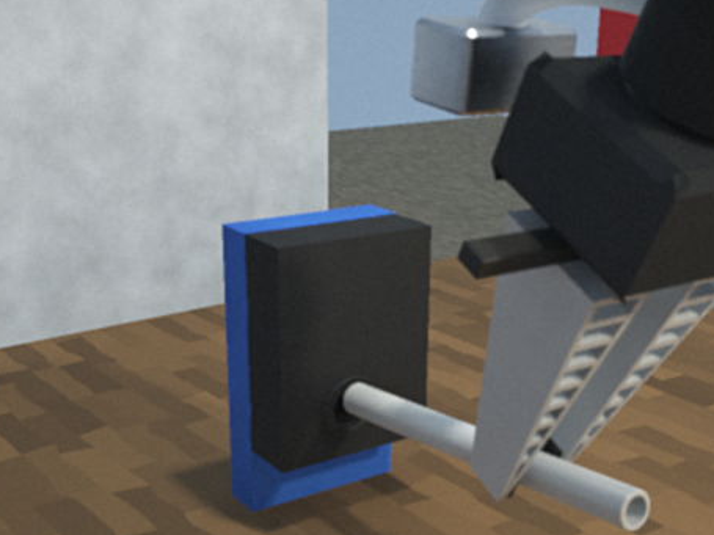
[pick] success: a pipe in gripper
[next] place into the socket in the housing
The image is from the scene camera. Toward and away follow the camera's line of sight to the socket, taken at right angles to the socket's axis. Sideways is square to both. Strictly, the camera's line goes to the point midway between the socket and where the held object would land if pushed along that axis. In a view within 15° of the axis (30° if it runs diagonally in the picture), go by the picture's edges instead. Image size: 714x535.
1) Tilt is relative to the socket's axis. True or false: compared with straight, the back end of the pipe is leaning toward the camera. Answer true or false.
true
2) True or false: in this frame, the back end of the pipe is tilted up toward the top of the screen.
True
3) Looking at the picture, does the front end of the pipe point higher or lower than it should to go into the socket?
lower
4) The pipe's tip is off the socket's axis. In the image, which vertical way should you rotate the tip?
Up
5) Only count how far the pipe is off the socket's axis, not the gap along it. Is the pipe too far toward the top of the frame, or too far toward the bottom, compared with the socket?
Too far toward the top
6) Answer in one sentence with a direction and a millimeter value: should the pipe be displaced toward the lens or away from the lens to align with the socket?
It should be displaced 3.0 mm away from the lens.
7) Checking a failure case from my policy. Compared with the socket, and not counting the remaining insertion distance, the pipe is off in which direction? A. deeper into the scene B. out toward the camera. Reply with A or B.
B
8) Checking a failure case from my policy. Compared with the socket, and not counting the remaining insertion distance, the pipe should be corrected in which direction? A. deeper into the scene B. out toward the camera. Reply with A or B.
A
